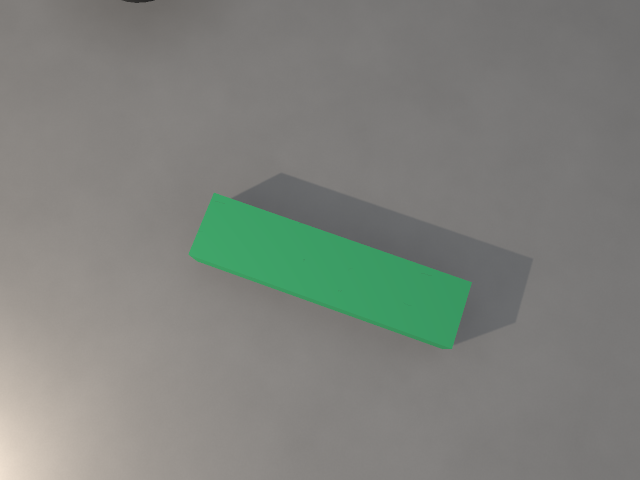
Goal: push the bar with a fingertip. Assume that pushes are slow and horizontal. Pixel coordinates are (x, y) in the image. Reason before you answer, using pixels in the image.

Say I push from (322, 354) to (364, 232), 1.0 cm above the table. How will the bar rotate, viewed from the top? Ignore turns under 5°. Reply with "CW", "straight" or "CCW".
Center of mass: (329, 271)
Looking along the push, its line passes 1.1 cm right of the center of mass.
Pushing on the right turns it counterclockwise.
Answer: CCW
